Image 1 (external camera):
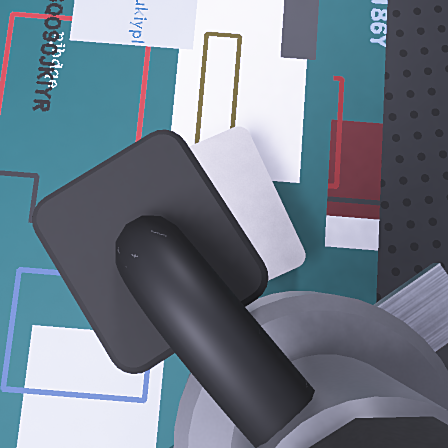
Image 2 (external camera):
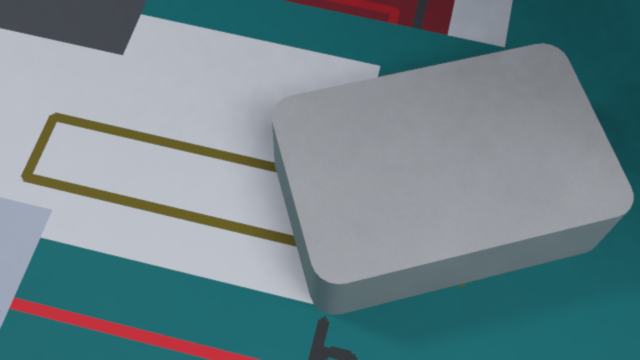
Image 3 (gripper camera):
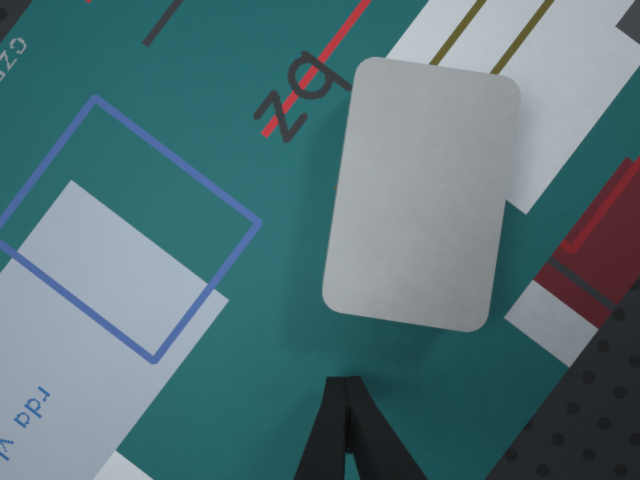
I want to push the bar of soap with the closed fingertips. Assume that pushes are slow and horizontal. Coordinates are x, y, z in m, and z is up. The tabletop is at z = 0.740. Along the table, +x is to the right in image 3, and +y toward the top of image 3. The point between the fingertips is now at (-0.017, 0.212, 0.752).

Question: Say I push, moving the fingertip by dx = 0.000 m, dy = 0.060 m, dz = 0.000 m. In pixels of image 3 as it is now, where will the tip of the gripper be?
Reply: (343, 238)

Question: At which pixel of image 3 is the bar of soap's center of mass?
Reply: (412, 198)

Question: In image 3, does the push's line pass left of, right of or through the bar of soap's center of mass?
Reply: Left of it

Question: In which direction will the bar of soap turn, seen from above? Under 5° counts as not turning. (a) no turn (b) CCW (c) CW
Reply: c

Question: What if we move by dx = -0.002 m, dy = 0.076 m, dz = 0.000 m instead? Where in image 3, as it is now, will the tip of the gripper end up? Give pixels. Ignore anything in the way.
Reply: (338, 196)
